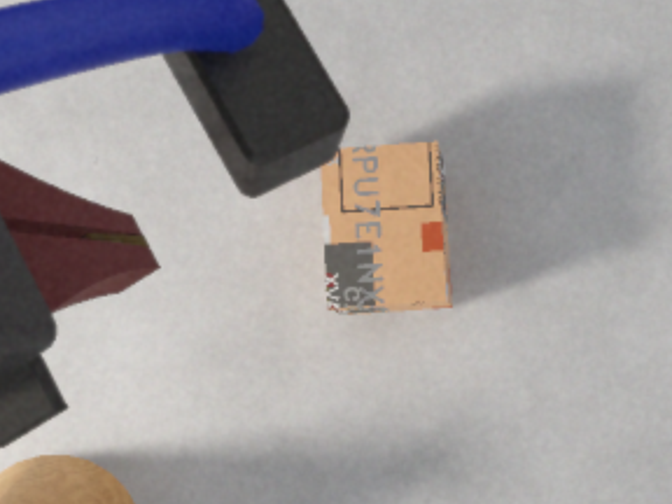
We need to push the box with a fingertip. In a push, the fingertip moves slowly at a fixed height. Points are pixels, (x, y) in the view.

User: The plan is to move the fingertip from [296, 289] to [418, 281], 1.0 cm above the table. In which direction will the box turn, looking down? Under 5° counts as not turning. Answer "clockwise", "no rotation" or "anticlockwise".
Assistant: anticlockwise
